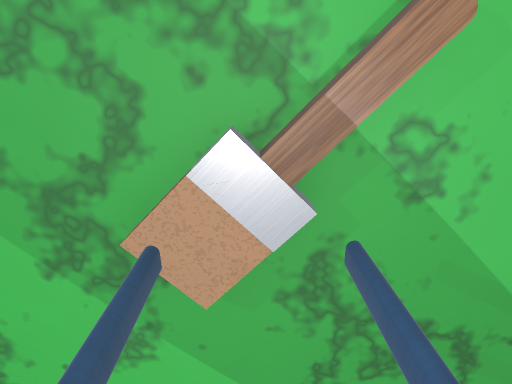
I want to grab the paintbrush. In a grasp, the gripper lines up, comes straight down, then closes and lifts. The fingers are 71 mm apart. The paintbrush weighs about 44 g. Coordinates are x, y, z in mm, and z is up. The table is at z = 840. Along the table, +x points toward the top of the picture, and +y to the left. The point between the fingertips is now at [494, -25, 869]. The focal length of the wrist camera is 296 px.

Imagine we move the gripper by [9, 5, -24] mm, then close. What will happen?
A finger hits the paintbrush on the way in.
